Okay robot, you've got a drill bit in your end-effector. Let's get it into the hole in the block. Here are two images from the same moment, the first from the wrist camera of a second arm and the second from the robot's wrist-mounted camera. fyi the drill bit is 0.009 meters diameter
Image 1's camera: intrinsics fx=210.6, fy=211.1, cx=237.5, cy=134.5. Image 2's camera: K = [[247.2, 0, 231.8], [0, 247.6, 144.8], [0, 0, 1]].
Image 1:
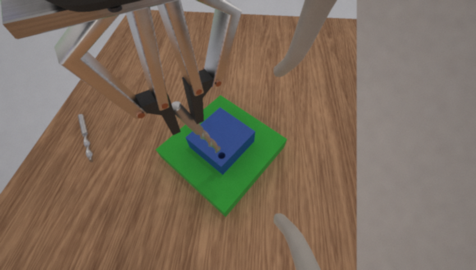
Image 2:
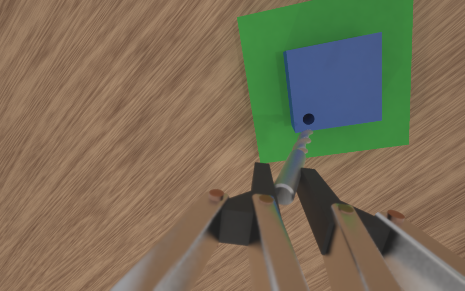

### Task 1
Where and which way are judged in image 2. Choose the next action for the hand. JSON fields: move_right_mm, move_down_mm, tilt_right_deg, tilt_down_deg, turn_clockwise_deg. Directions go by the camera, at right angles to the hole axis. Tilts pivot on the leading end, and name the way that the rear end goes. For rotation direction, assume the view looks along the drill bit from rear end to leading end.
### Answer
{"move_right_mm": 5.7, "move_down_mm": -4.2, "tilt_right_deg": 15, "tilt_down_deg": 1, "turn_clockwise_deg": 0}
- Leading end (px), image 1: (218, 150)
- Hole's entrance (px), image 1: (221, 155)
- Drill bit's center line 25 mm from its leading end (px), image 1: (210, 142)
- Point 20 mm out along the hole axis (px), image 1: (220, 148)
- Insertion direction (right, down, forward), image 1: [0.01, 0.53, 0.85]
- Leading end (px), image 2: (307, 132)
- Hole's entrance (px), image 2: (308, 119)
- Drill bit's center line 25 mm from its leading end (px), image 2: (303, 141)
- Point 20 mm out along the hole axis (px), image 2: (313, 124)
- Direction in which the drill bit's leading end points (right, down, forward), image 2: [0.36, -0.28, 0.89]
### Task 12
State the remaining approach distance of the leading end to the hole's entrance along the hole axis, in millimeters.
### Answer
Can't tell exactly at this size: probably 13 to 35 mm. A closer look would settle it.
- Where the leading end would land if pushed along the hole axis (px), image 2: (301, 123)
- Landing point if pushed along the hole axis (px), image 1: (220, 160)
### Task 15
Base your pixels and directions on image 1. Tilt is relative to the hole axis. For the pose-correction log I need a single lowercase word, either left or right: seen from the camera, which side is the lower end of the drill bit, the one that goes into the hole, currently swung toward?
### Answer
right
